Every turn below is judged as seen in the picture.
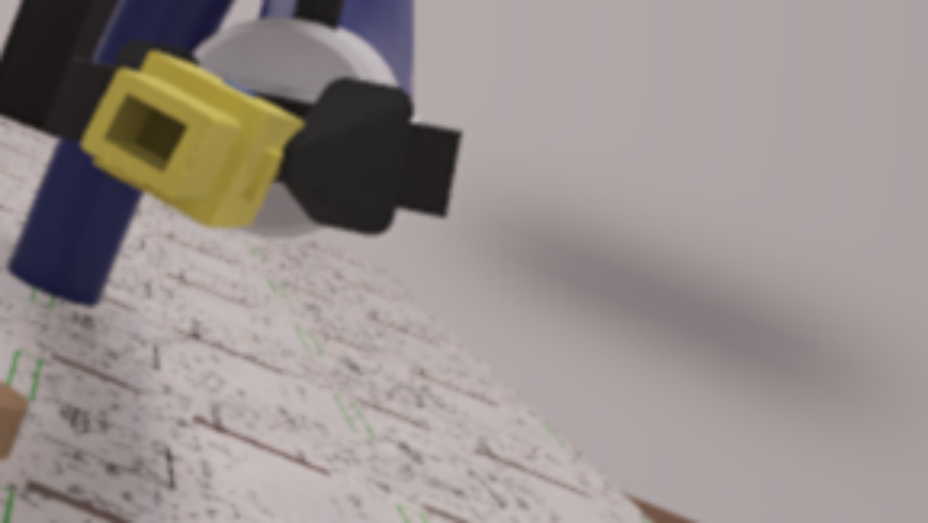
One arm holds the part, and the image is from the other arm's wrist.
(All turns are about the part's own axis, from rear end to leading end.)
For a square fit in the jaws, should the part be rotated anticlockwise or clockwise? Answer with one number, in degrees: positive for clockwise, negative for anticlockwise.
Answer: -17
